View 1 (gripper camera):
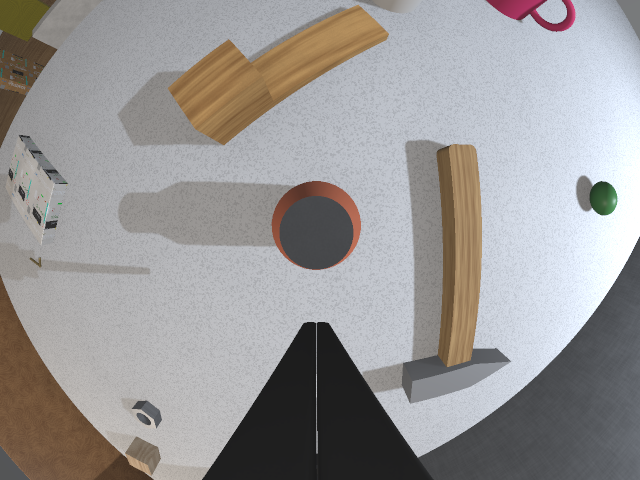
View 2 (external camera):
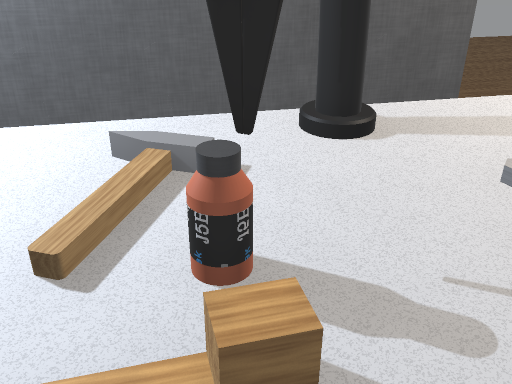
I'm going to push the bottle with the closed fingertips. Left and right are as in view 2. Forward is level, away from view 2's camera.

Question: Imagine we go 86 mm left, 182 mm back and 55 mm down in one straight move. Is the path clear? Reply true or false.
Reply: false
